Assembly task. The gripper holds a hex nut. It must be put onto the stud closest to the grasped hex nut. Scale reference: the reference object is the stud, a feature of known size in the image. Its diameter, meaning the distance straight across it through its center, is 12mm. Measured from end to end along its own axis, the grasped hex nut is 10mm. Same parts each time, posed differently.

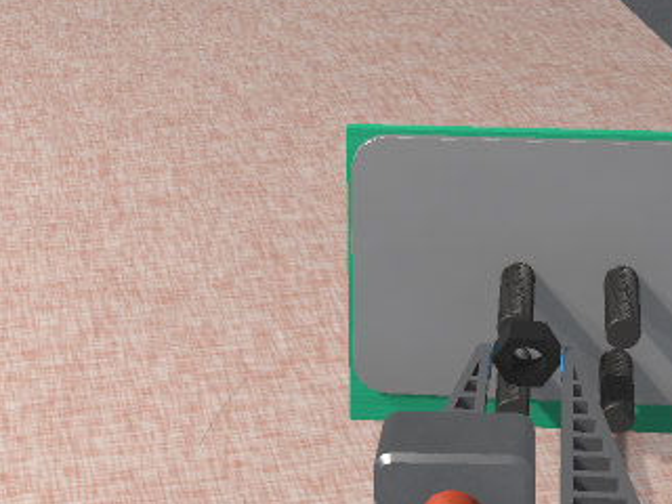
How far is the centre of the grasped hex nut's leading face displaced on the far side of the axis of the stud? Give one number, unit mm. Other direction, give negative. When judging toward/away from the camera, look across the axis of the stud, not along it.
-0.3
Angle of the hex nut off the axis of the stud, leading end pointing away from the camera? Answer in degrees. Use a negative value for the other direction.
-8
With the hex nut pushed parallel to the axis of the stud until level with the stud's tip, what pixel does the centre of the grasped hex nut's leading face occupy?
[528, 330]

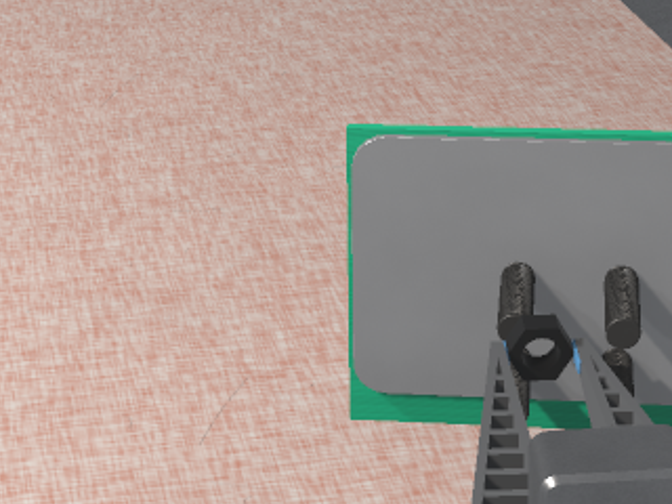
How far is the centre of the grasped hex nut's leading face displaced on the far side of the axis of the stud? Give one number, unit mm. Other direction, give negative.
1.8
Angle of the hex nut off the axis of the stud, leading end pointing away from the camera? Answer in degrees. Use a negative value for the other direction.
0
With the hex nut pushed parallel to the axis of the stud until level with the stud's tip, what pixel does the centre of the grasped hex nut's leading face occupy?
[537, 336]

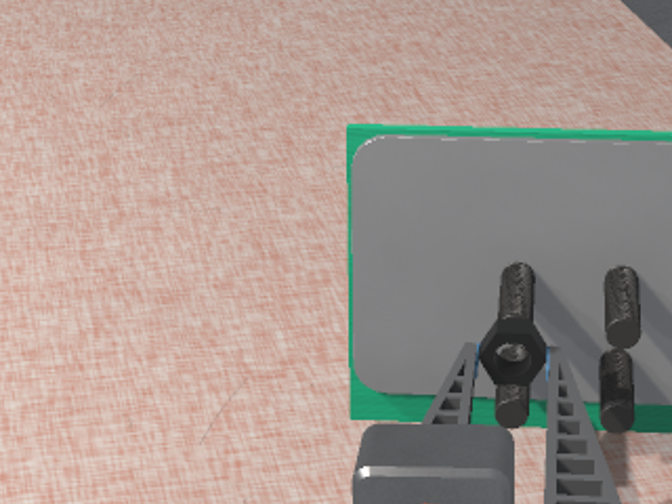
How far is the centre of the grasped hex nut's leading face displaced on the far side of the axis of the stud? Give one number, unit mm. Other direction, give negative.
0.0
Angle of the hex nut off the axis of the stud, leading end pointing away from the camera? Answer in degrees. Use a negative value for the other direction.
0
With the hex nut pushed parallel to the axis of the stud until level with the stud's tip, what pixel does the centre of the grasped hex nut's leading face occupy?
[514, 330]

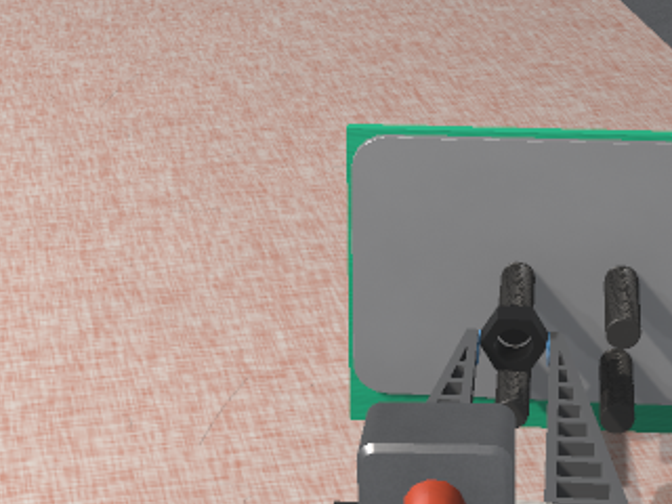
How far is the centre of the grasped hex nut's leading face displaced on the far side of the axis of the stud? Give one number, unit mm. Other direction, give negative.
0.0
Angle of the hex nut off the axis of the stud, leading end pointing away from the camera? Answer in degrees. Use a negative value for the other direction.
0
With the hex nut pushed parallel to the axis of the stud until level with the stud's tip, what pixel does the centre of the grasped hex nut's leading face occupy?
[514, 330]

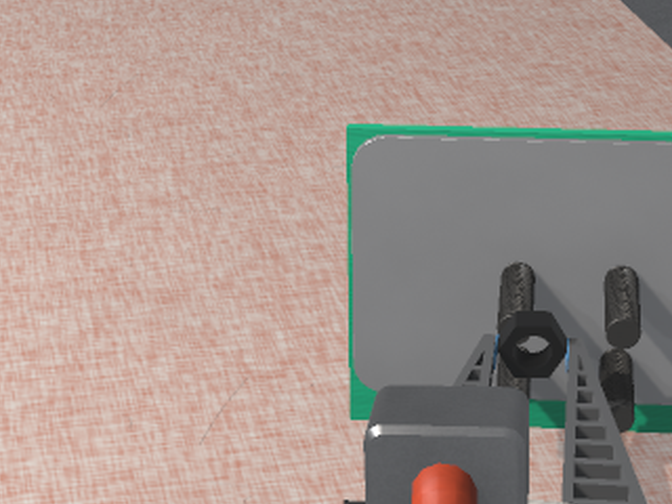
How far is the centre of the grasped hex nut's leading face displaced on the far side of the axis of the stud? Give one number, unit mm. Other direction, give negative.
-5.7
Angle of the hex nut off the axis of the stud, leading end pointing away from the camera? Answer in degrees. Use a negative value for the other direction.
-3
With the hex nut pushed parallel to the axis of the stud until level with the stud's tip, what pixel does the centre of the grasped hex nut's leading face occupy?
[533, 315]

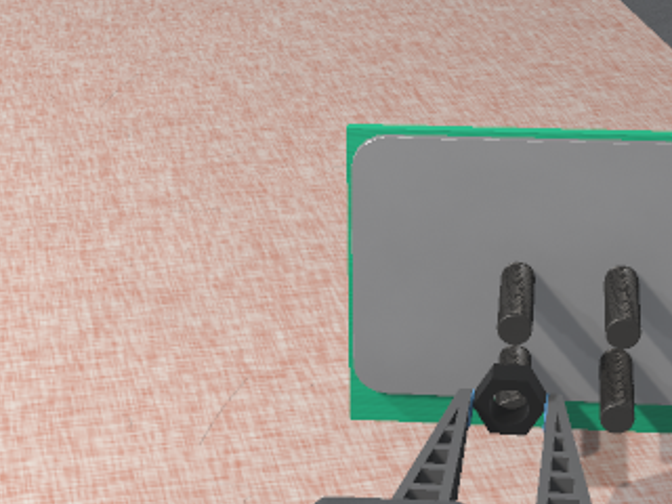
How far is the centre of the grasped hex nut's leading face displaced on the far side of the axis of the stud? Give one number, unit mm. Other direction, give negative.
-4.5
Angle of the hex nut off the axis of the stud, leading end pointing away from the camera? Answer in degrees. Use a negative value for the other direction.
0
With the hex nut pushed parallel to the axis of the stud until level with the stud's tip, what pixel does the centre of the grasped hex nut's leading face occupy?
[516, 318]
